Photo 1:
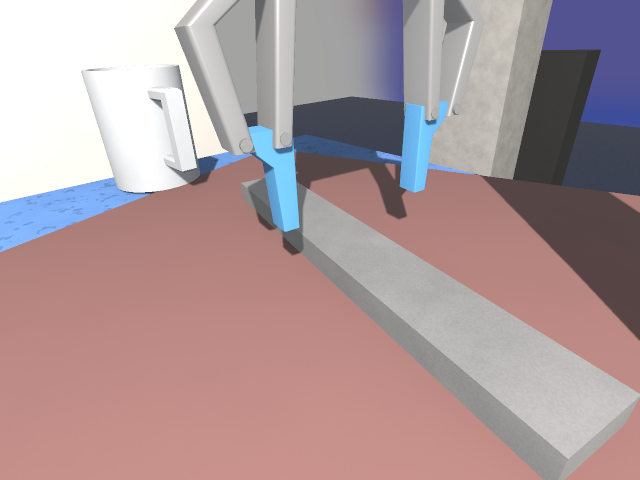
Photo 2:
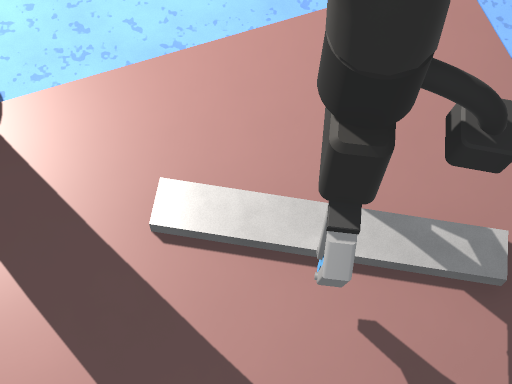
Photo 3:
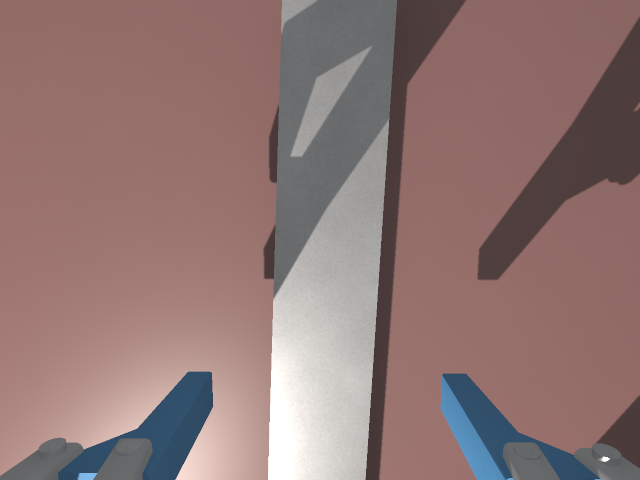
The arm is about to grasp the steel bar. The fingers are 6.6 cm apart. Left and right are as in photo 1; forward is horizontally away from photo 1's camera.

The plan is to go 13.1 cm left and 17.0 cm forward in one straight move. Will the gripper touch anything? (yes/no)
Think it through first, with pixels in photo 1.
Path of the gripper's tip: (355, 204) to (190, 134)
Height above the table: 3.2 cm to 3.2 cm
After 14.5 cm, a finger hits the mug at (163, 92).
Answer: yes
